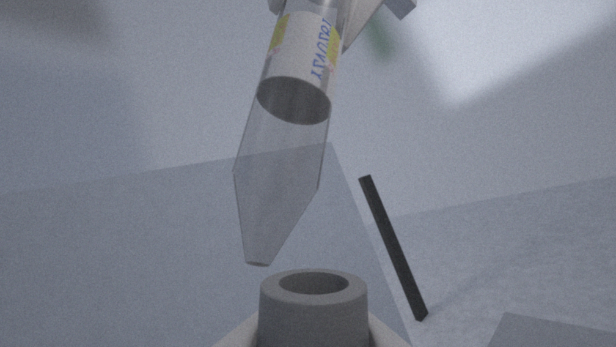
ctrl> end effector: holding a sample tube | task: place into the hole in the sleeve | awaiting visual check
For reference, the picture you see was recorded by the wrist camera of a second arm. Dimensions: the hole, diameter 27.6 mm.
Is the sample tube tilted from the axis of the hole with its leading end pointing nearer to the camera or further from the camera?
nearer
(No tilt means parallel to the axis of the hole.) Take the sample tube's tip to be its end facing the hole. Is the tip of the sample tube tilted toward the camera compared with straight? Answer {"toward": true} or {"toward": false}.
{"toward": true}
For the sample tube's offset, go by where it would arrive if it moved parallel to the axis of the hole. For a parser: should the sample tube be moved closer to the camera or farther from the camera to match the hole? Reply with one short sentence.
It should be moved farther from the camera.
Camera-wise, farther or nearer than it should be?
Nearer
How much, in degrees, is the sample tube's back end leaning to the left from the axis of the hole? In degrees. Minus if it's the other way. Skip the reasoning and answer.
-9
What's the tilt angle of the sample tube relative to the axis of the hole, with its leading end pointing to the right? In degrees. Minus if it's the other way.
-9
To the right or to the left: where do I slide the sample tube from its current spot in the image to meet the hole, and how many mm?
To the right, 18.5 mm
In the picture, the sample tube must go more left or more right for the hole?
More right
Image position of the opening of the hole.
(313, 281)
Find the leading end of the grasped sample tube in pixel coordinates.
(257, 264)
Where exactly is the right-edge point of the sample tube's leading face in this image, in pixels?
(269, 266)
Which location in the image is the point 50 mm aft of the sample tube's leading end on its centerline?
(292, 110)
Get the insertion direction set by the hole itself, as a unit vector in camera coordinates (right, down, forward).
[-0.01, 0.98, -0.19]
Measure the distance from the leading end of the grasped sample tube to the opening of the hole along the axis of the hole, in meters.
0.0122 m
